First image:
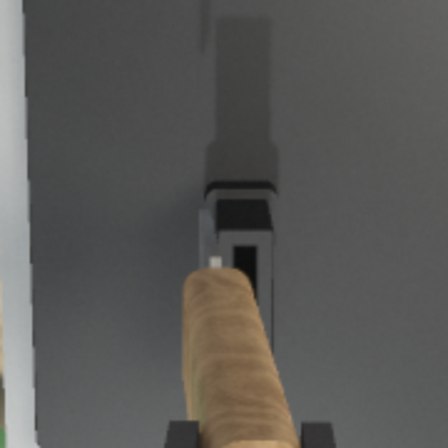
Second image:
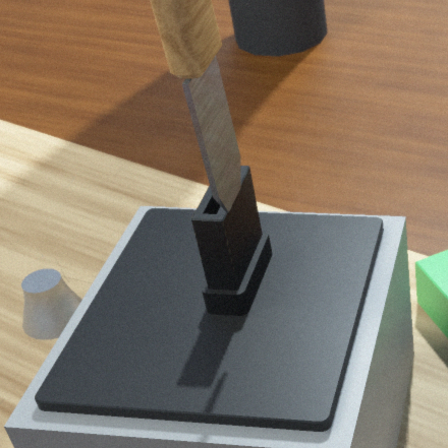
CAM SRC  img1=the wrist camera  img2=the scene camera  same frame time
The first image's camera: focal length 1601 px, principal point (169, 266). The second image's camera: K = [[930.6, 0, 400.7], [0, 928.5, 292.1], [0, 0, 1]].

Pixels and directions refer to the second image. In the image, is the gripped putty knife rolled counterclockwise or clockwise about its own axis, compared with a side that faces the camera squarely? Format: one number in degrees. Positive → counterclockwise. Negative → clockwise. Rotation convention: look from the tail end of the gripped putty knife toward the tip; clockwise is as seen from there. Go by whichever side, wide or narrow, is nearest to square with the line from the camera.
-24
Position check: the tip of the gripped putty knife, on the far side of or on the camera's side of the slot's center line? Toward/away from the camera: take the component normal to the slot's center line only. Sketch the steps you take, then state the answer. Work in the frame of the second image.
The second image: tip at (233, 199), slot at (221, 191)
The first image: tip at (202, 261), slot at (245, 312)
Let g be the gap along the axis, d the offset away from the second image's camera, and s the offset to the right in the second image
s ≈ 2.9 mm
In the second image it looks -3.1 mm out along the axis: 0.84 g + 0.54 d = -3.1
In the first image it looks -9.2 mm out along the axis: 0.27 g + 0.92 d + 0.28 s = -9.2
Solving: g = 4.1 mm, d = -12.1 mm
=> Camera's side
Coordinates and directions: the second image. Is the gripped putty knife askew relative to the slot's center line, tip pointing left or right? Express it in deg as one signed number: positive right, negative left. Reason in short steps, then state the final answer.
Tip at (233, 199)
50 mm back along its center line: (190, 34)
If it were straight, that would be at (199, 34)
The difference has a component of 8.7 px left
At about 4.06 px/mm, that's 8.7 / 4.06 = 2.1 mm
Its tail end leans asin(2.1 / 50) = 2° that way, so its tip points right
=> 2
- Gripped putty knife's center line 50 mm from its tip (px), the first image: (219, 346)
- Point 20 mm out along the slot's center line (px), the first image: (248, 346)
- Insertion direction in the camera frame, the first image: [0.02, -0.24, 0.97]
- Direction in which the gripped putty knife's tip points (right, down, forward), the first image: [-0.03, -0.24, 0.97]
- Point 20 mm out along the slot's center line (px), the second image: (208, 132)
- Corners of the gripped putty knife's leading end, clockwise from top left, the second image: (237, 187), (240, 187), (228, 212), (225, 212)
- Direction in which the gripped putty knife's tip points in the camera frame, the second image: [0.10, 0.76, 0.64]
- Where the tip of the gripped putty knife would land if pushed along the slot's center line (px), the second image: (235, 211)
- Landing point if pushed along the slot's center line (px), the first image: (202, 255)
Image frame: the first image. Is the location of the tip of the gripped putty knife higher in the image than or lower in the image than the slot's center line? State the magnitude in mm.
Higher, 10.0 mm
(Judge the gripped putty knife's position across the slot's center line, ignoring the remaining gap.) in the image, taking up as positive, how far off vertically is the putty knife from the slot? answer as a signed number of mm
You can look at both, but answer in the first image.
+10.0 mm
